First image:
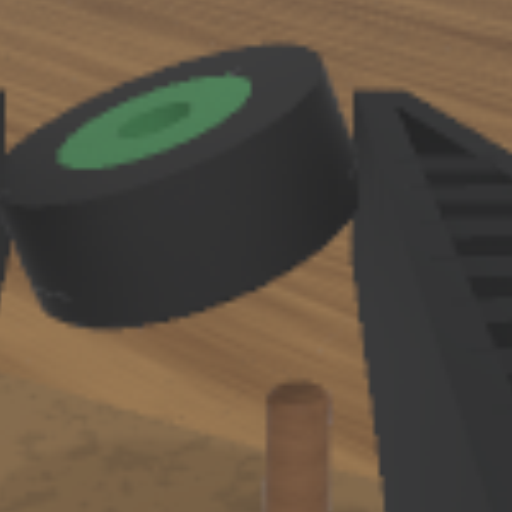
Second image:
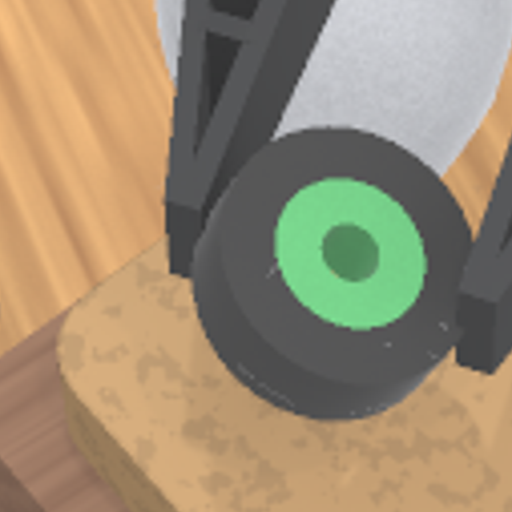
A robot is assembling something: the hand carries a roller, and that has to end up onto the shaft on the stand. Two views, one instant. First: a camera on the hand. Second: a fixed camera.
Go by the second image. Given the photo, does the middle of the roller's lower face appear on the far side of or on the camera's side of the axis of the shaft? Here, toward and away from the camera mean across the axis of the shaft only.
Camera's side

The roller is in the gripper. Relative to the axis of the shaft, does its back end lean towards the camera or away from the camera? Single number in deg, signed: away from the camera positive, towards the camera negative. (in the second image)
-8

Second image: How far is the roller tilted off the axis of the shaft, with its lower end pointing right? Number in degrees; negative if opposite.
-19
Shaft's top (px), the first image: [299, 392]
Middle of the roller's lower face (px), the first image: [202, 242]
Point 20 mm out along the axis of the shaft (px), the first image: [302, 193]
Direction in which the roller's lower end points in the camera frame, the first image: [0.34, 0.93, 0.15]
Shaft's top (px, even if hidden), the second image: [280, 250]
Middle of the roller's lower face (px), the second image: [317, 293]
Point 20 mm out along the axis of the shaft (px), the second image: [277, 166]
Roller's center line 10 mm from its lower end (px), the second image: [342, 262]
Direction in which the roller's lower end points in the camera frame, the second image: [-0.28, 0.57, 0.77]
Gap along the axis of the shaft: 10.9 mm
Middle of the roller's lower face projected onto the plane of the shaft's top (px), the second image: [318, 338]
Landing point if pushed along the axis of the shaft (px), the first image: [203, 343]
